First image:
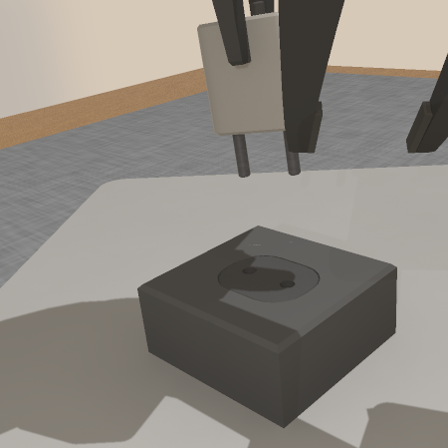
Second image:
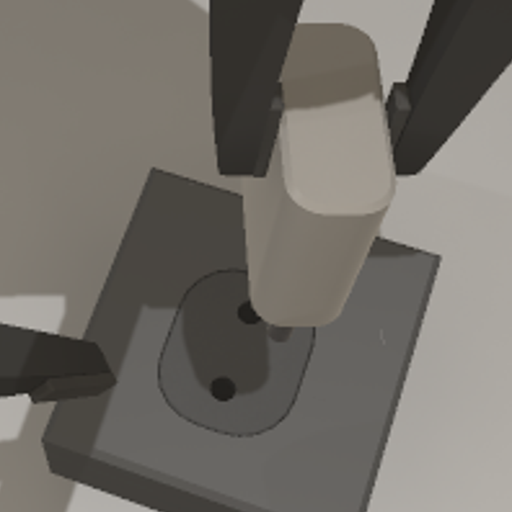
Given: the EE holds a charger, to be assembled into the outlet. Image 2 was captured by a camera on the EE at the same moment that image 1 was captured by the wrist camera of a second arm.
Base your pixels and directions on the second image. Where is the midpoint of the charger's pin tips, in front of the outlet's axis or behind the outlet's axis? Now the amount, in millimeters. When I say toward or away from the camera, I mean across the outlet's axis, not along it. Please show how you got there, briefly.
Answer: The second image: tip at [275, 287], outlet at [236, 350]
The first image: tip at [269, 175], outlet at [267, 277]
Let g be the gap along the axis, d the offset away from the second image's camera, and s the offset to the right in the second image
s ≈ 4.1 mm
In the second image it looks 13.1 mm out along the axis: 0.36 g + 0.93 d - 0.02 s = 13.1
In the first image it looks 35.8 mm out along the axis: 0.88 g + 0.3 d + 0.36 s = 35.8
Solving: g = 39.4 mm, d = -1.1 mm
Answer: in front, 1.1 mm

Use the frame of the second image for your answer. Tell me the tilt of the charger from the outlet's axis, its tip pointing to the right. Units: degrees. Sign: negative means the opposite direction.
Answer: -1

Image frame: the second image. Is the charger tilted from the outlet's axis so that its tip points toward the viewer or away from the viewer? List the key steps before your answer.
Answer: Tip at [275, 287]
50 mm back along its center line: [329, 123]
If it were straight, that would be at [316, 149]
The difference has a component of 28.8 px away from the viewer
At about 5.96 px/mm, that's 28.8 / 5.96 = 4.8 mm
Its rear end leans asin(4.8 / 50) = 6° that way, so its tip points toward the viewer
Answer: toward

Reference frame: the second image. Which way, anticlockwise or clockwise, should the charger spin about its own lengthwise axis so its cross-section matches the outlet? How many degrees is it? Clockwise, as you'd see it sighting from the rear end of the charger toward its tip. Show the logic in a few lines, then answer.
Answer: Across its tip, its midline runs from [263, 287] to [286, 287]
Matched to the outlet, that would run from [264, 283] to [286, 290]
So it's rolled about 21° anticlockwise
Answer: clockwise, 21 deg
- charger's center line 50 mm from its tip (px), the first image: [248, 27]
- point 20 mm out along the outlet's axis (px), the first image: [264, 228]
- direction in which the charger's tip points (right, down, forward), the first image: [0.15, 0.93, 0.34]
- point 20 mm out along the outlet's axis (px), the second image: [245, 316]
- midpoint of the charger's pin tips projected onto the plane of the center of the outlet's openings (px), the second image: [254, 359]
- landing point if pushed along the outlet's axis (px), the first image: [276, 273]
